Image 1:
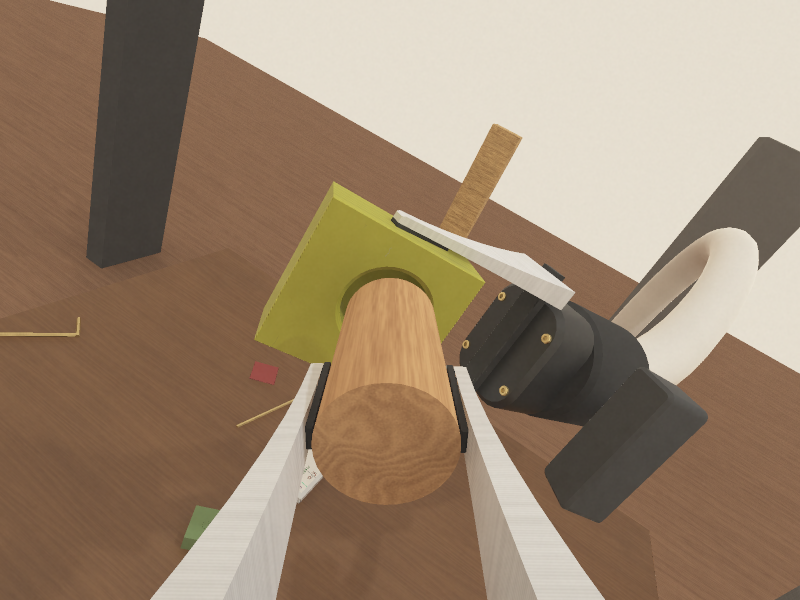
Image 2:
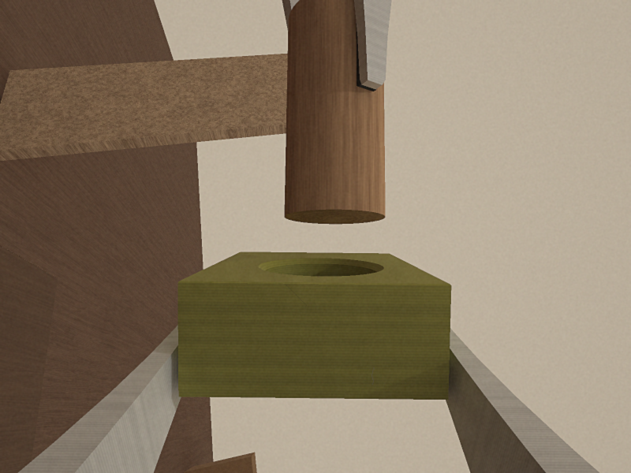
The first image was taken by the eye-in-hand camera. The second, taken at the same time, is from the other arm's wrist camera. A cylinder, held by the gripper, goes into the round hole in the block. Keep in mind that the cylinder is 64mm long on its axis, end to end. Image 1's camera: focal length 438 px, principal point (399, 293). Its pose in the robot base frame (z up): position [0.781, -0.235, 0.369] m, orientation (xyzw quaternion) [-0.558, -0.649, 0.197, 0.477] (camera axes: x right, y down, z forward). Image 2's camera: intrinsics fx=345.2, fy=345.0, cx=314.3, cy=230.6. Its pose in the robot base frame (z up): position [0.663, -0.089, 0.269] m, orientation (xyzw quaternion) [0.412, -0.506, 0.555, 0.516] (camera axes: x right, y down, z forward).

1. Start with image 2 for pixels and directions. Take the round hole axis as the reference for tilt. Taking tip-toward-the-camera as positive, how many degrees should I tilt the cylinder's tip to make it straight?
-8.6 degrees
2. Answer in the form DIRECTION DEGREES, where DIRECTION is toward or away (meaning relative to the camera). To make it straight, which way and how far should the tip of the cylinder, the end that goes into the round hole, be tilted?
away 8.6
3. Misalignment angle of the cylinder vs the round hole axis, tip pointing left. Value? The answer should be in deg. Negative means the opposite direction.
-0.3
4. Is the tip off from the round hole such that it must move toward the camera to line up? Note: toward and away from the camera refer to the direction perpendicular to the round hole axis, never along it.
yes
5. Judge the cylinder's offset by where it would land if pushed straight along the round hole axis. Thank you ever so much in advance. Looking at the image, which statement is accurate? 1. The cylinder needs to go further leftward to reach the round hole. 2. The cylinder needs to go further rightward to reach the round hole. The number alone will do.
1
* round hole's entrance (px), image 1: (385, 313)
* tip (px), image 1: (390, 320)
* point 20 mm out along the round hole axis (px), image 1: (391, 340)
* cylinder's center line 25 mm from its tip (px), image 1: (389, 356)
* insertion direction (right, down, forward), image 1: [-0.13, -0.42, 0.90]
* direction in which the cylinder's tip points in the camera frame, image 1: [-0.01, -0.35, 0.94]
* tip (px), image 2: (334, 217)
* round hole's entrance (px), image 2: (320, 265)
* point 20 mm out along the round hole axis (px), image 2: (321, 199)
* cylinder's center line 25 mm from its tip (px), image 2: (334, 139)
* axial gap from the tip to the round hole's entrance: 14.5 mm
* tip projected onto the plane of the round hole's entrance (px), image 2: (333, 264)
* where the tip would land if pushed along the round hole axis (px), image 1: (385, 302)
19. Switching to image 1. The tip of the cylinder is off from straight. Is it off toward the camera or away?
away
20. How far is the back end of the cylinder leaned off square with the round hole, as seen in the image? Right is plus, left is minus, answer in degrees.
-6.3°
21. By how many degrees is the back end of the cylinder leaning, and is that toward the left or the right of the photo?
6.3°, toward the left.
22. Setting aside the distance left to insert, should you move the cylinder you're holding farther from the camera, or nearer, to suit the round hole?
Farther
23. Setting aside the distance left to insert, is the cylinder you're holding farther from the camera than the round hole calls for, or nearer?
Nearer
